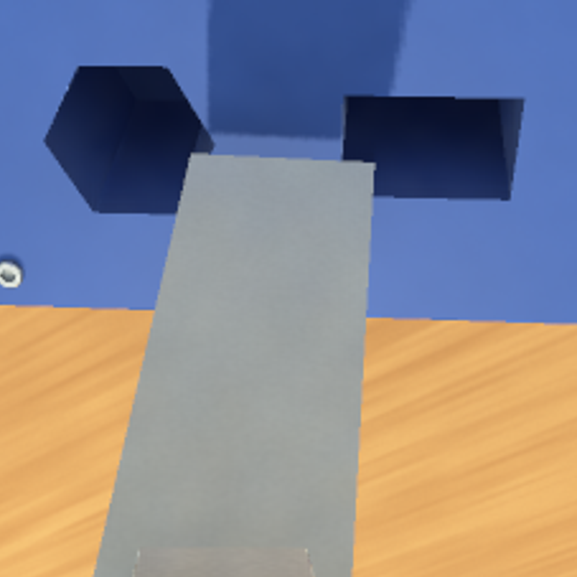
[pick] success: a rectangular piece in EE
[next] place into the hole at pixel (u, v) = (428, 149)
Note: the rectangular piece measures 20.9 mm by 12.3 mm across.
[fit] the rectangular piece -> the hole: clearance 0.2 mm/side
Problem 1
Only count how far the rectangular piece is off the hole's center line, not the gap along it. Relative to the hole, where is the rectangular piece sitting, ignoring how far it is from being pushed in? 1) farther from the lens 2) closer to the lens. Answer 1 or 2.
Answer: 1
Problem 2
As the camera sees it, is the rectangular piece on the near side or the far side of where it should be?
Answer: the far side
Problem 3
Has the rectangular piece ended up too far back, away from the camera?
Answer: Yes
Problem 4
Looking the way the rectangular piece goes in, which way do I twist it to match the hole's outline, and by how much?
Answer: Counterclockwise, 2°
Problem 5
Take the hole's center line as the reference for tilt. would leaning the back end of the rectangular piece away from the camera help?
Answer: no
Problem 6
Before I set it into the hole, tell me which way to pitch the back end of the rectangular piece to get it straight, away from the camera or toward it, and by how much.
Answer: Toward the camera by 5°
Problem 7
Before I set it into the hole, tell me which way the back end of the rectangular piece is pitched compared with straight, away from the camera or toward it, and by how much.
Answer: Away from the camera by 5°
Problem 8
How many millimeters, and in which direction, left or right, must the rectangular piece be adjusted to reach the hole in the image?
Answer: 17.1 mm, right
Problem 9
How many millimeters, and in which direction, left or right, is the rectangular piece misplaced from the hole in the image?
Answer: 17.1 mm, left
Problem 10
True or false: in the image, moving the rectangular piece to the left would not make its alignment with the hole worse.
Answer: False
